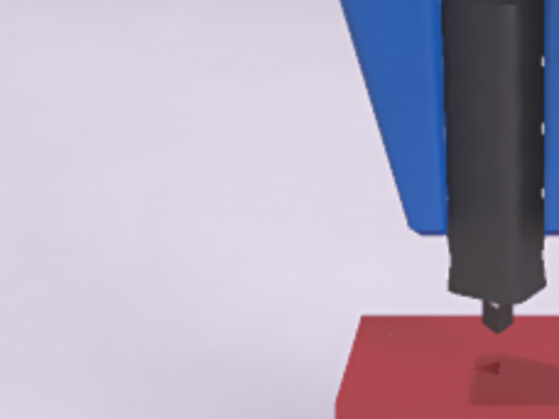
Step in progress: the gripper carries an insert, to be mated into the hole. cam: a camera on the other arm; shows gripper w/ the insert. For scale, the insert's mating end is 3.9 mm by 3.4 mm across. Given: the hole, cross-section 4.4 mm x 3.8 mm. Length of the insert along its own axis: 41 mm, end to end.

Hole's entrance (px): (489, 368)
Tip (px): (497, 328)
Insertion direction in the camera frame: [0.00, 0.90, 0.43]
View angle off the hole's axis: 68°
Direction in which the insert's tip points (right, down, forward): [0.00, 0.87, 0.49]
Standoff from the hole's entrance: 5.5 mm
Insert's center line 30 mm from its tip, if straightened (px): (495, 87)
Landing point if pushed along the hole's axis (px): (498, 368)
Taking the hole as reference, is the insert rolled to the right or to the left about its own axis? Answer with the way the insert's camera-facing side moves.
Left
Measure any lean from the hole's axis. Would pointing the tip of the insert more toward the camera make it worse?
No
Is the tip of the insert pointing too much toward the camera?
No
